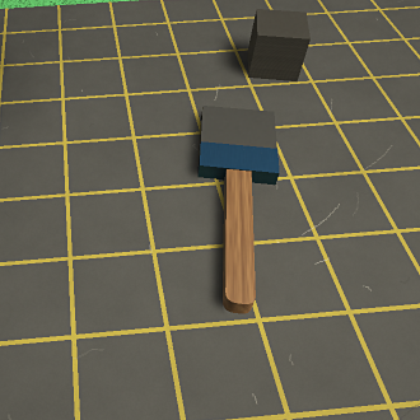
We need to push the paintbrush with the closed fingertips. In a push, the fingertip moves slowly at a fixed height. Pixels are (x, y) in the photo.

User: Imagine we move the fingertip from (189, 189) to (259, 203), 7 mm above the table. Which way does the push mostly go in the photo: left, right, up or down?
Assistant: right

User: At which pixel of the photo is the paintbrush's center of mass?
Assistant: (237, 173)

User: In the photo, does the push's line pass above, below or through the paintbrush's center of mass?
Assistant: Below it

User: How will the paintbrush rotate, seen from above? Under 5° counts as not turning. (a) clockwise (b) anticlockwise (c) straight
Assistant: b
